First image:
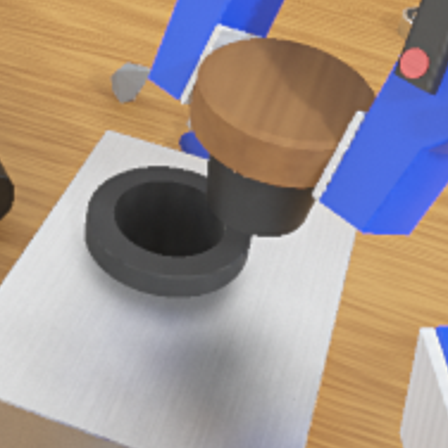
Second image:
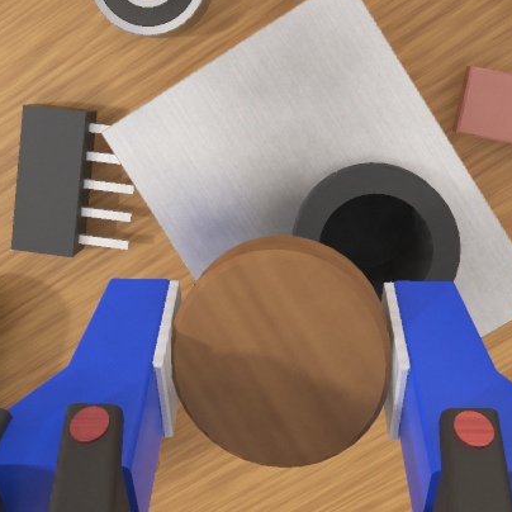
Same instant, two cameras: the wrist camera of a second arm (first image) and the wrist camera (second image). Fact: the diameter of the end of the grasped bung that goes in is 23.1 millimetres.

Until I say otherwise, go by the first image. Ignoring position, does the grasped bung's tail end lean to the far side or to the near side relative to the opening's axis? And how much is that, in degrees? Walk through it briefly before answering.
If it were straight, the grasped bung would be seen about 51° from end-on
It's seen about 49° from end-on
Its tail end leans 51 - 49 = 2° to the near side, so its leading end points to the far side
So: 2 deg to the near side
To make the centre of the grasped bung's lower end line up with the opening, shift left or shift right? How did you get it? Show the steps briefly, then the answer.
Leading end at (256, 200), opening at (170, 217)
Gap along the axis ≈ 14.8 mm
Pushed straight in, it lands at (243, 256)
Its miss has a component of 79.4 px right
Scale that way ≈ 4.94 px/mm
Offset = 79.4 / 4.94 = 16.1 mm
So: Left
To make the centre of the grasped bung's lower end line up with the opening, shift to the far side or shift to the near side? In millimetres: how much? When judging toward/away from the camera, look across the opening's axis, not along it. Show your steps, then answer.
The first image: leading end at (256, 200), opening at (170, 217)
The second image: leading end at (292, 297), opening at (375, 249)
Let g be the gap along the axis, d the offset away from the first image's camera, and s the offset to the right in the first image
s ≈ 16.1 mm
In the first image it looks 6.0 mm out along the axis: 0.76 g + 0.65 d - 0.04 s = 6.0
In the second image it looks 2.8 mm out along the axis: 0.28 g + 0.91 d + 0.31 s = 2.8
Solving: g = 14.7 mm, d = -6.9 mm
So: 6.9 mm to the far side
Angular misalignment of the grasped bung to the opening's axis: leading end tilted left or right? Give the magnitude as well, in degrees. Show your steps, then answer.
Leading end at (256, 200)
20 mm back along its center line: (280, 118)
If it were straight, that would be at (276, 115)
The difference has a component of 3.9 px right
At about 5.64 px/mm, that's 3.9 / 5.64 = 0.7 mm
Its tail end leans asin(0.7 / 20) = 2° that way, so its leading end points left
So: 2 deg left
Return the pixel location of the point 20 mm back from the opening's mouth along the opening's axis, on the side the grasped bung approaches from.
(183, 140)
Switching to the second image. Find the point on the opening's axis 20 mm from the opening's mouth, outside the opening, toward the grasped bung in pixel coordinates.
(387, 281)
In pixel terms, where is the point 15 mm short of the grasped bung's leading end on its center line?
(285, 329)
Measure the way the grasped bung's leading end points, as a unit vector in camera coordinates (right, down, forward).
[0.11, -0.07, 0.99]
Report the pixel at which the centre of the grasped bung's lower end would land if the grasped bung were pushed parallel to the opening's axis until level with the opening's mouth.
(293, 272)
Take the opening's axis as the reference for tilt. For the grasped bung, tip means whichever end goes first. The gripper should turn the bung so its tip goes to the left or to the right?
So the tip goes to the left.
